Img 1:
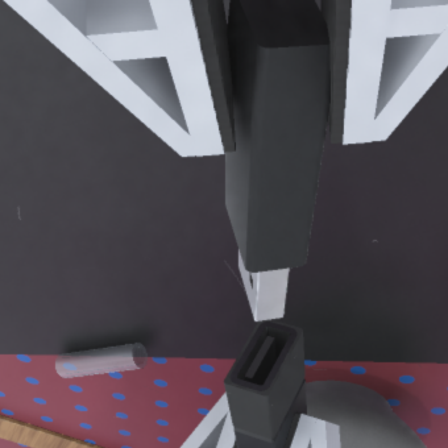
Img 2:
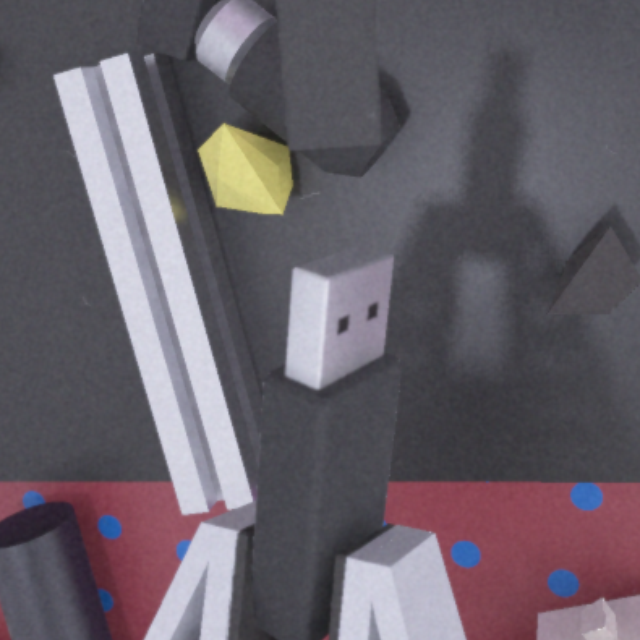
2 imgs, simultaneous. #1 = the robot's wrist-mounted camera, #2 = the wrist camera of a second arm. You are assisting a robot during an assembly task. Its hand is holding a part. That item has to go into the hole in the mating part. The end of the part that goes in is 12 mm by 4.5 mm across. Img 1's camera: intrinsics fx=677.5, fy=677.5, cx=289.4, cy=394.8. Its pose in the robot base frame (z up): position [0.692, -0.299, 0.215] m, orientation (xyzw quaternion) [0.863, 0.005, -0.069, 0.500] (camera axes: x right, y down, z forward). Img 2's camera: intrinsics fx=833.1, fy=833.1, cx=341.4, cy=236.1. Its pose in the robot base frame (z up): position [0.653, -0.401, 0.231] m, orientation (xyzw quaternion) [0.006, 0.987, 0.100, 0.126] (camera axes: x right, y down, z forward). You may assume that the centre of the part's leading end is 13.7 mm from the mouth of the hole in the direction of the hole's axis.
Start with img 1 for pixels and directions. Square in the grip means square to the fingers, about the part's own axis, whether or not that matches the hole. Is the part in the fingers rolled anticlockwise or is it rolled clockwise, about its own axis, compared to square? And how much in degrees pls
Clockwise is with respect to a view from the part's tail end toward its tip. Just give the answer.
12° anticlockwise
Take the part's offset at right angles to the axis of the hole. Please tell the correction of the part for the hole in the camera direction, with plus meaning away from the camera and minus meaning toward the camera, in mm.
-2 mm
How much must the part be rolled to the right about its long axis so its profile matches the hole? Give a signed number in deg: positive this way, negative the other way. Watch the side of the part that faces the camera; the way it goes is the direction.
-38
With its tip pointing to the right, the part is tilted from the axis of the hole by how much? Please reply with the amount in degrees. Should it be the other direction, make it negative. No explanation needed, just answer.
-7
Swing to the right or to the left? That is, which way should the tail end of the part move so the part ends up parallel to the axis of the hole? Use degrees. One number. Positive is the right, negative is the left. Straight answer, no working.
-7
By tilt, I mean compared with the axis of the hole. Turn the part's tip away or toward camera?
toward
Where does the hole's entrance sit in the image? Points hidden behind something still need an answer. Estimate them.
(264, 355)
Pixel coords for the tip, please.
(260, 290)
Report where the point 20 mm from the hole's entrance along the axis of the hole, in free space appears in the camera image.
(253, 268)
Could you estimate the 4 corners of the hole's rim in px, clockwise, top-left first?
(265, 325), (291, 333), (262, 386), (235, 378)
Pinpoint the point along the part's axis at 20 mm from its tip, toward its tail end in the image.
(267, 188)
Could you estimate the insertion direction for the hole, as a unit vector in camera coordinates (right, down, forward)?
[0.05, 0.59, 0.81]
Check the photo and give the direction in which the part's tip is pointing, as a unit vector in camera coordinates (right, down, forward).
[-0.09, 0.54, 0.84]
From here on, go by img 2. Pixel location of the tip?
(345, 260)
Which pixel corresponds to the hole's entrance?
(334, 131)
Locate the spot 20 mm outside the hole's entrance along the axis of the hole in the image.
(347, 323)
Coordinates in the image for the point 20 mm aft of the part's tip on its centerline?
(330, 432)
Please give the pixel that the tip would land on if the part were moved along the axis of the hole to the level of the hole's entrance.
(336, 128)
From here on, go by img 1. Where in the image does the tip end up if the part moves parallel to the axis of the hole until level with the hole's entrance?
(266, 347)
